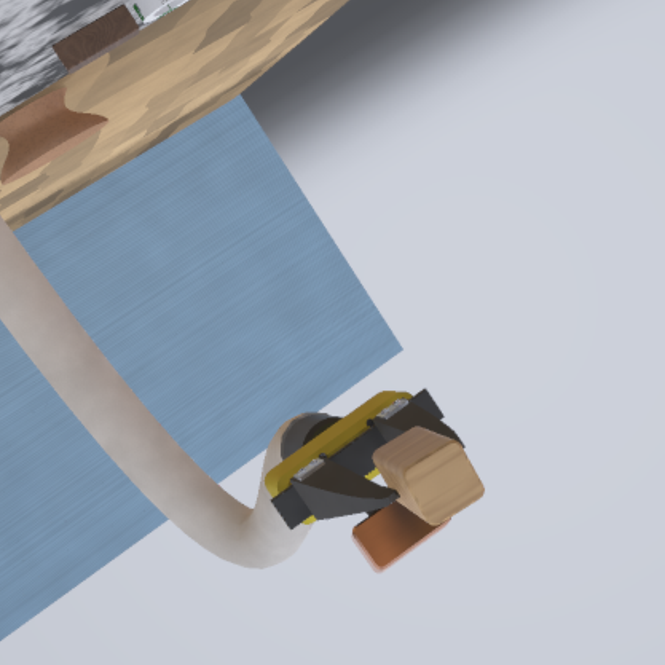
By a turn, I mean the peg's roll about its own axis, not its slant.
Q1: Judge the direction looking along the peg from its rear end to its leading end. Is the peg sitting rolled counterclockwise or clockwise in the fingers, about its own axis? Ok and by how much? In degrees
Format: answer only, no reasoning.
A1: counterclockwise, 4.2°
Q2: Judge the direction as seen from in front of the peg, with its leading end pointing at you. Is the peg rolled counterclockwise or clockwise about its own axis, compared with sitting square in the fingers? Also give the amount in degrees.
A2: clockwise, 4.2°
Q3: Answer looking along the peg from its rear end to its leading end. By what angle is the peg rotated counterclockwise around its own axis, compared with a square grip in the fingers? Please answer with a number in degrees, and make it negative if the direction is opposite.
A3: 4.2
